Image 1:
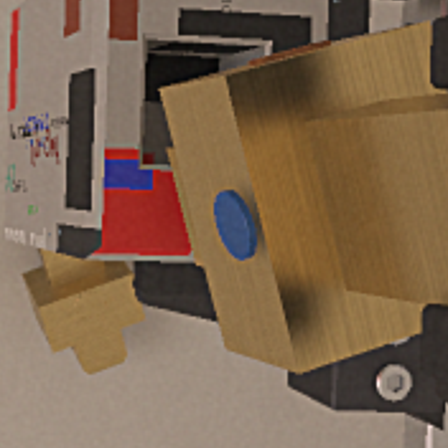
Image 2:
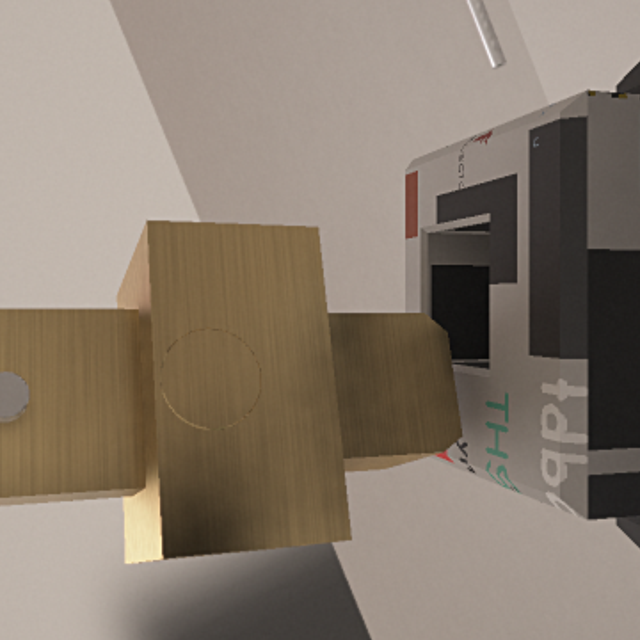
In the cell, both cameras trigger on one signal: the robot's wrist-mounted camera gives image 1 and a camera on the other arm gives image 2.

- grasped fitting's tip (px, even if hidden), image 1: x=223, y=191
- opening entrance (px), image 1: x=205, y=104
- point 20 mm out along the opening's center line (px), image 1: x=270, y=94
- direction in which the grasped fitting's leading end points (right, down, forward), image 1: [-0.24, -0.01, 0.97]
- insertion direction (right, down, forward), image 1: [-0.19, -0.01, 0.98]
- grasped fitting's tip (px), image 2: x=431, y=393
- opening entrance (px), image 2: x=451, y=296
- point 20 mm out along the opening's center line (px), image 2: x=286, y=295
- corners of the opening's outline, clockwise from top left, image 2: x=422, y=232, x=486, y=220, x=486, y=370, x=422, y=360
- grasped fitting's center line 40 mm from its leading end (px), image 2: x=64, y=407
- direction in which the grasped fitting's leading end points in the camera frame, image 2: [0.94, 0.00, 0.35]
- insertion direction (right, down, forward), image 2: [0.95, 0.00, 0.30]
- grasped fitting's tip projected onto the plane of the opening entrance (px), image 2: x=457, y=393
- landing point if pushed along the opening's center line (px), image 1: x=213, y=190
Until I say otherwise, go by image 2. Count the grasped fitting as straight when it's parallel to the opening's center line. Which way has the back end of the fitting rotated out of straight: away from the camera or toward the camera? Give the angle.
Toward the camera, 3°
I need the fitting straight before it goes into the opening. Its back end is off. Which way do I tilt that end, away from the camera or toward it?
Away from the camera.
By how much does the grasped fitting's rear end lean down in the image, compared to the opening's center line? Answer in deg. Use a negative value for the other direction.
0
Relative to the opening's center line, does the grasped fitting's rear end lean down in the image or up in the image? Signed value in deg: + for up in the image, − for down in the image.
0
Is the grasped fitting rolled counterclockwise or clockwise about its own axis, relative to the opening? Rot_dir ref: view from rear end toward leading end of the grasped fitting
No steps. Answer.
counterclockwise
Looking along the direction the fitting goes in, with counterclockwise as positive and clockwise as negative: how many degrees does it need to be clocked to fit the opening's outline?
-17°
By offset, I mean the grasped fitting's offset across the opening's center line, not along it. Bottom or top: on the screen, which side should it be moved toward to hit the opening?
top
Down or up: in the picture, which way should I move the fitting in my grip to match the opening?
up
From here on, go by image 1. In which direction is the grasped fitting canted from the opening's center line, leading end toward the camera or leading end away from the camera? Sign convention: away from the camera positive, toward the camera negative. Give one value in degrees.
-3
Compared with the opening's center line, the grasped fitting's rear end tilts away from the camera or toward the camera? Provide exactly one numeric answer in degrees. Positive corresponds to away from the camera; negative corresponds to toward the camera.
3
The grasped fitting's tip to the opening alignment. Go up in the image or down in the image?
up
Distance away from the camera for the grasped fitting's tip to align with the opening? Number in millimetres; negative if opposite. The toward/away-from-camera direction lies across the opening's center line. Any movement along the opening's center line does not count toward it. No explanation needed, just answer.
0
